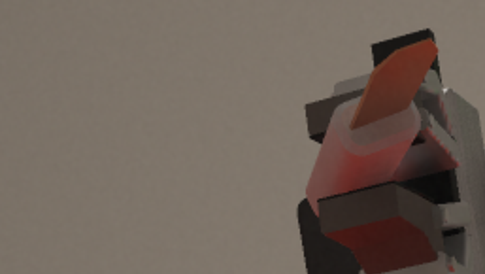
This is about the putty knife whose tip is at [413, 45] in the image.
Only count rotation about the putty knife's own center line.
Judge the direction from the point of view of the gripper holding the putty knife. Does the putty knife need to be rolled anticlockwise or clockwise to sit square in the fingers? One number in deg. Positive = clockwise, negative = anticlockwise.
-18

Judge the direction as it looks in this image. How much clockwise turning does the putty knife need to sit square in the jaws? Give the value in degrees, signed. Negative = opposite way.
18

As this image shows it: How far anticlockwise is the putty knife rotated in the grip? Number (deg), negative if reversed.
18

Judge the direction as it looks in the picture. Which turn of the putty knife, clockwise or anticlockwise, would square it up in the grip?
Clockwise
